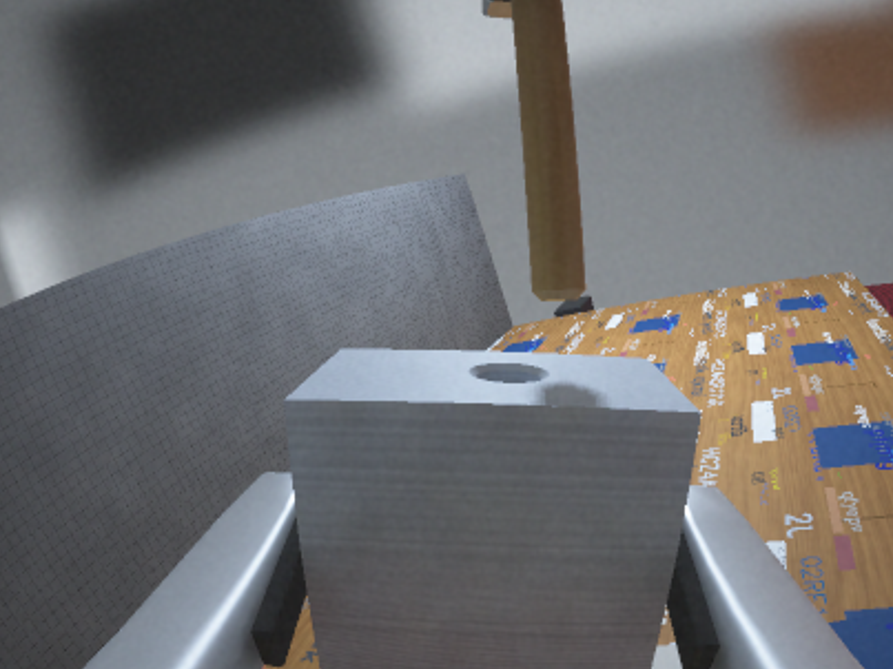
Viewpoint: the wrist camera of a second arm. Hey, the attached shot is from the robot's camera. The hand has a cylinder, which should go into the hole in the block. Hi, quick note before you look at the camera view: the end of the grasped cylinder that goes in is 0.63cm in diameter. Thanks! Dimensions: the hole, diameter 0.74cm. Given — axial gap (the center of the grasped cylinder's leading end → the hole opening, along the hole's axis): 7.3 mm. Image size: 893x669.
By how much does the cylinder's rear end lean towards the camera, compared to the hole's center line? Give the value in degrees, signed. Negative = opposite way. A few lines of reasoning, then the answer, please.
If it were straight, the cylinder would be seen about 83° from end-on
It's seen about 92° from end-on
Its rear end leans 92 - 83 = 9° farther from the camera, so its tip points closer to the camera
=> -9
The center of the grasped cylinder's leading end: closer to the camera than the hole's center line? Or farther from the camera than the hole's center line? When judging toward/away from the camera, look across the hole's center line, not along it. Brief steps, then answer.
Tip at (559, 300), hole at (509, 372)
Gap along the axis ≈ 7.3 mm
Pushed straight in, it lands at (555, 360)
Its miss has a component of 13.8 px farther from the camera
Scale that way ≈ 2.06 px/mm
Offset = 13.8 / 2.06 = 6.7 mm
=> Farther
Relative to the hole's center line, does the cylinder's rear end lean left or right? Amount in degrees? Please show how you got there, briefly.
Tip at (559, 300)
30 mm back along its center line: (542, 62)
If it were straight, that would be at (568, 48)
The difference has a component of 25.6 px left
At about 8.63 px/mm, that's 25.6 / 8.63 = 3.0 mm
Its rear end leans asin(3.0 / 30) = 6° that way, so its tip points right
=> 6 degrees left
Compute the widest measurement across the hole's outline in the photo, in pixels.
68
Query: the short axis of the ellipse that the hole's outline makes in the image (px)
17
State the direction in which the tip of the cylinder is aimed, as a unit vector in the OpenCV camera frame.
[0.06, 0.97, 0.24]
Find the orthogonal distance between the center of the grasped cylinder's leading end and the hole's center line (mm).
8.5
